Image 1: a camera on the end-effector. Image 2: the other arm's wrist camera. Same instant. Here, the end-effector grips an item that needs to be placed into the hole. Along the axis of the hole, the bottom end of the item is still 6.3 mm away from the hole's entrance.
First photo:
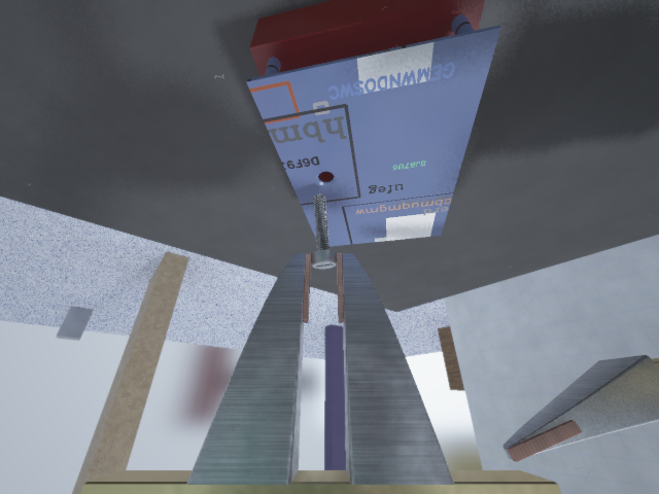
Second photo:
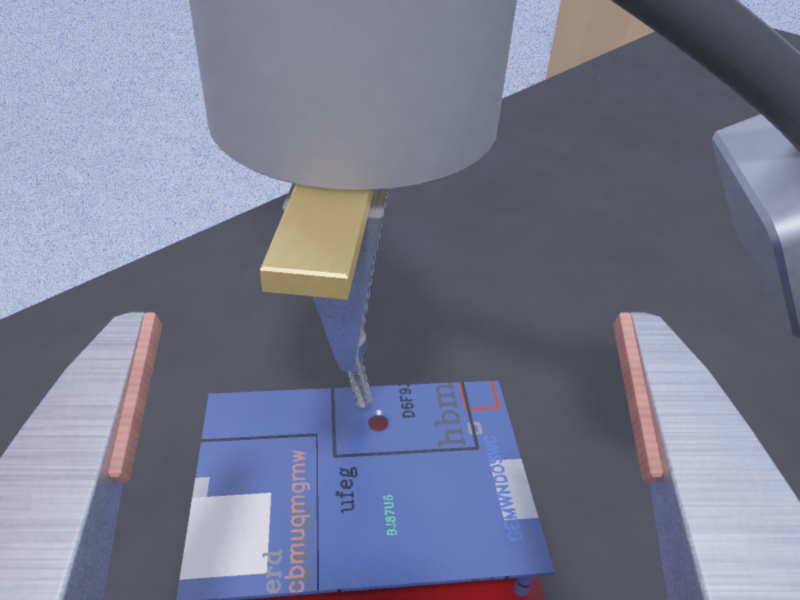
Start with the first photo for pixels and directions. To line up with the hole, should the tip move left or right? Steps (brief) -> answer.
Tip at x=319, y=196, hole at x=326, y=178
Gap along the axis ≈ 6.3 mm
Pushed straight in, it lands at x=319, y=187
Its miss has a component of 6.3 px left
Scale that way ≈ 2.06 px/mm
Offset = 6.3 / 2.06 = 3.1 mm
Final answer: Right
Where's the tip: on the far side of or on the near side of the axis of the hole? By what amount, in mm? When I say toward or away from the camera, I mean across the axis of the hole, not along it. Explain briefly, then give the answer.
The first photo: tip at x=319, y=196, hole at x=326, y=178
The second photo: tip at x=363, y=401, hole at x=378, y=421
Let g be the gap along the axis, d the offset away from the first photo's camera, and s the offset to the right in the first photo
s ≈ -3.1 mm
In the first photo it looks 8.7 mm out along the axis: 0.71 g + 0.7 d + 0.01 s = 8.7
In the second photo it looks -5.6 mm across the axis (right is positive): -0.99 d - 0.12 s = -5.6
Solving: g = 6.3 mm, d = 6.0 mm
Final answer: Far side, 6.0 mm
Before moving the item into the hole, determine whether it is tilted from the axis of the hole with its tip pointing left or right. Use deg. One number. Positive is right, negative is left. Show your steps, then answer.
Tip at x=319, y=196
30 mm back along its center line: x=323, y=254
If it were straight, that would be at x=318, y=250
The difference has a component of 5.6 px right
At about 2.3 px/mm, that's 5.6 / 2.3 = 2.4 mm
Its back end leans asin(2.4 / 30) = 5° that way, so its tip points left
Final answer: -5
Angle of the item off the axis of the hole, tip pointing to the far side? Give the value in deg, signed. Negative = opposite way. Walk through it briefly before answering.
If it were straight, the item would be seen about 49° from end-on
It's seen about 57° from end-on
Its back end leans 57 - 49 = 8° to the far side, so its tip points to the near side
Final answer: -8
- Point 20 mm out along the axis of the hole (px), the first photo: x=325, y=211
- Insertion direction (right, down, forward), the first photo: [0.00, -0.86, 0.51]
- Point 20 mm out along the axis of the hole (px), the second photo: x=379, y=384
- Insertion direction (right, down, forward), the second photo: [-0.05, 0.77, 0.64]
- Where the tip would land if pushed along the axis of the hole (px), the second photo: x=363, y=412
